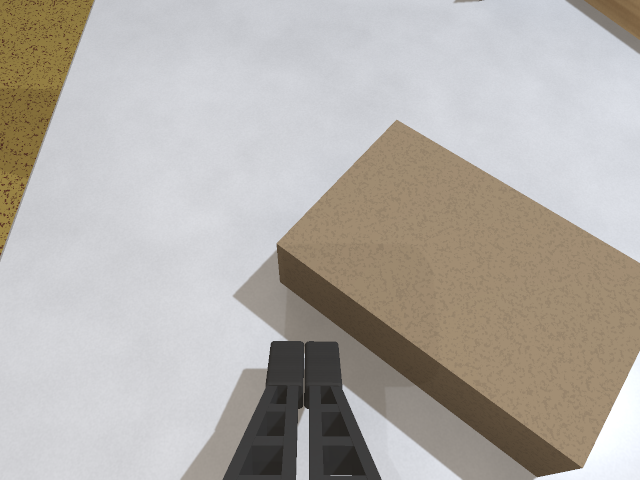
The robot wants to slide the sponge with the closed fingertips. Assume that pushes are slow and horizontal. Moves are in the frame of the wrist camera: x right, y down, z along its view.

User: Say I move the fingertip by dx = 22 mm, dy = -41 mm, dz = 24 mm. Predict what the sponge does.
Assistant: It slides, and turns clockwise by about 35° (seen from above).
